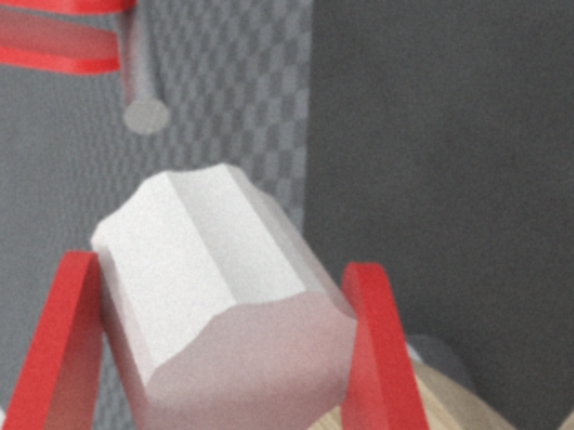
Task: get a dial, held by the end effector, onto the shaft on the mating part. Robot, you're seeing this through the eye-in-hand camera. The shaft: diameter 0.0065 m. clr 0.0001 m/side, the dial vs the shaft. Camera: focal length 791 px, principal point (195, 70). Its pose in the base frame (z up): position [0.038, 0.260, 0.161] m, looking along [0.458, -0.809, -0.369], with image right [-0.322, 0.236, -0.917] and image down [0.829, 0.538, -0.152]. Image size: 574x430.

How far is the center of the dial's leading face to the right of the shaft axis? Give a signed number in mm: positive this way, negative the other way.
+2

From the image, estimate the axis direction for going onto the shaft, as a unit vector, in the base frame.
[0.00, -0.99, -0.12]

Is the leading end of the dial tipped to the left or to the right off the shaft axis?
Left

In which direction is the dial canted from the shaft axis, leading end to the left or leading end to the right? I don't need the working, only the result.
Left

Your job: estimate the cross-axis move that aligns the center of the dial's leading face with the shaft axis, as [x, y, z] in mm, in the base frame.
[5.9, 0.0, 0.1]

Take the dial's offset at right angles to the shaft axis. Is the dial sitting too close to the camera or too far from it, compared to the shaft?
Too close

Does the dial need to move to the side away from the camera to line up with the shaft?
Yes
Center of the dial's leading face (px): (184, 246)
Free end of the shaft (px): (146, 116)
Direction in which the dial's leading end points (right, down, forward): [-0.34, -0.46, 0.82]
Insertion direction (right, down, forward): [-0.12, -0.52, 0.85]
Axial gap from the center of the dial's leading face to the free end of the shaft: 33 mm
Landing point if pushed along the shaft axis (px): (158, 83)
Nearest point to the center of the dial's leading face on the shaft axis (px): (167, 284)
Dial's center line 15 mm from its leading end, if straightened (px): (203, 361)
